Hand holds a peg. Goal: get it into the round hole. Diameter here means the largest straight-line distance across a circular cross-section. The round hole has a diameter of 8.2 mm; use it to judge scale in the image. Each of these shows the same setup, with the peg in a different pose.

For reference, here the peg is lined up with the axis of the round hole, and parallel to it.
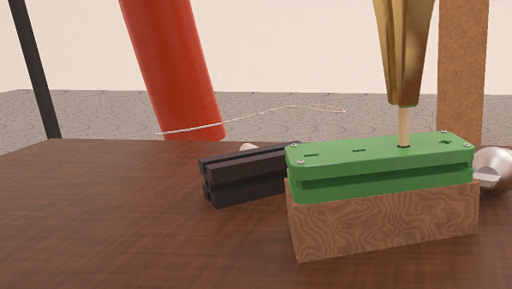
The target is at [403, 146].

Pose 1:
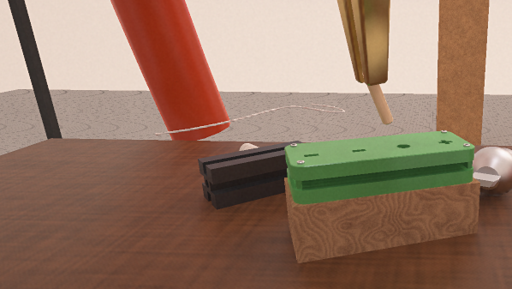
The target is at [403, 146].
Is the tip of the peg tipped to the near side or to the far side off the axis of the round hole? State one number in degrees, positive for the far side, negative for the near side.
+13.6

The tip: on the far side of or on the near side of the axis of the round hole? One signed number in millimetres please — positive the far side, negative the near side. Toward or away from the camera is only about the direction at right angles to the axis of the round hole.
-18.4

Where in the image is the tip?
[388, 122]

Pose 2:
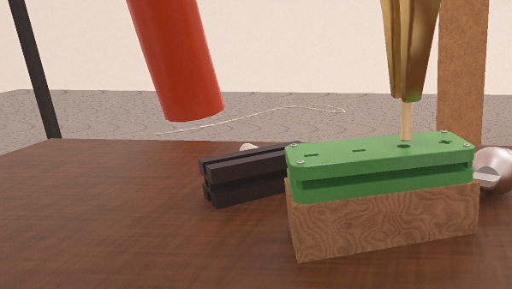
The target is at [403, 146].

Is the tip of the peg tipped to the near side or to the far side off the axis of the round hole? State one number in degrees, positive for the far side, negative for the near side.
-10.4

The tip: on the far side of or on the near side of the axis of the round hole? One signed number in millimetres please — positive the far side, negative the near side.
+0.8

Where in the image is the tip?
[405, 141]

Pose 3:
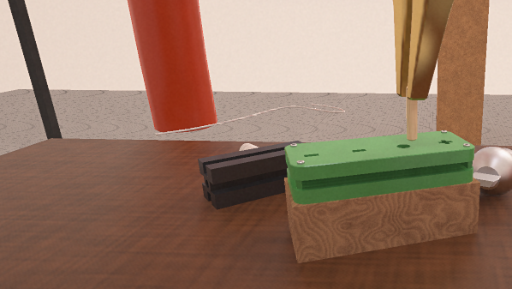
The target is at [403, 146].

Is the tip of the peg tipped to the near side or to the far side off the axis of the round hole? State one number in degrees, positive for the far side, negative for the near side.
0.0

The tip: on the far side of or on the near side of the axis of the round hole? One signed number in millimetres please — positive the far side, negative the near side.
-5.2

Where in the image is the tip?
[411, 139]

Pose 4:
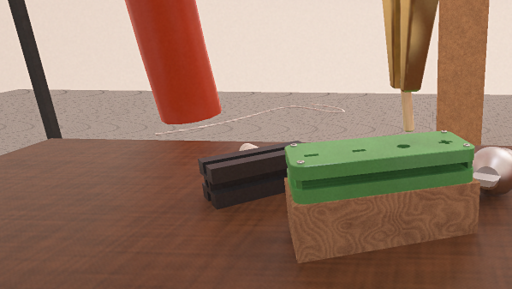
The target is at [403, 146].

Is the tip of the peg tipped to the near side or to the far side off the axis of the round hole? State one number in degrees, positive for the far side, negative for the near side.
-3.2

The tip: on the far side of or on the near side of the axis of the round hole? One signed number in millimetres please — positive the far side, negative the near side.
+0.5

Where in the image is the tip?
[409, 131]
